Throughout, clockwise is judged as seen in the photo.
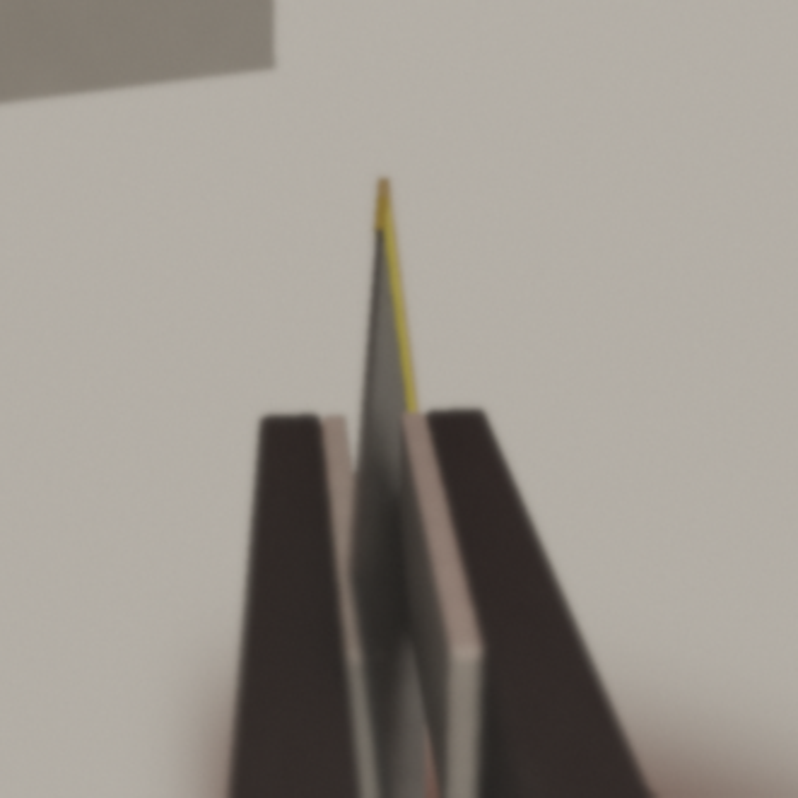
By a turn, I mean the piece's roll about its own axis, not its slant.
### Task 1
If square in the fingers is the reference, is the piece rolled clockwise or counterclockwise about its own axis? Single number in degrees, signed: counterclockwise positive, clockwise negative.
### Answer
7.0
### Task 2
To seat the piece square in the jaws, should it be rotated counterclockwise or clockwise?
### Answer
clockwise
